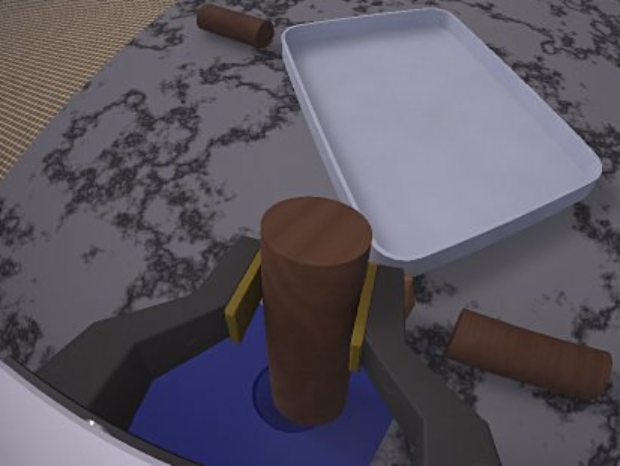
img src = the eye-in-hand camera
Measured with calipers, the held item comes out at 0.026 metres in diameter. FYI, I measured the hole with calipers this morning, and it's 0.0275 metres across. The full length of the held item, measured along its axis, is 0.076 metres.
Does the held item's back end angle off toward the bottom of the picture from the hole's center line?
No
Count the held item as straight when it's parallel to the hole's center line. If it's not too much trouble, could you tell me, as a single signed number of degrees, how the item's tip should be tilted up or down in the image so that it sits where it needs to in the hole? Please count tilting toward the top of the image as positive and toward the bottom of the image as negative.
+21°
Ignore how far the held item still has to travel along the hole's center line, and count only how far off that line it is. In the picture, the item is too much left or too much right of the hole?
Too much right
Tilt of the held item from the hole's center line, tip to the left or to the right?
Left
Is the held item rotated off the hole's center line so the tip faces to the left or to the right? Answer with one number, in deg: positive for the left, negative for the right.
4
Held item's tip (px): (309,394)
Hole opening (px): (290,395)
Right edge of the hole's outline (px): (327,401)
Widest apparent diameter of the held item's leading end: 75 px
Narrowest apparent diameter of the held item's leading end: 60 px
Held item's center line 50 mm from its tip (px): (311,304)
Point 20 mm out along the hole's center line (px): (281,386)
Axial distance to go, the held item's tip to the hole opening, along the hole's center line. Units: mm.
Hard to tell from nearly end-on: probably 0 to 14 mm. A side view would settle it.
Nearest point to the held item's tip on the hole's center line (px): (286,392)
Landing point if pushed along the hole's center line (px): (312,398)
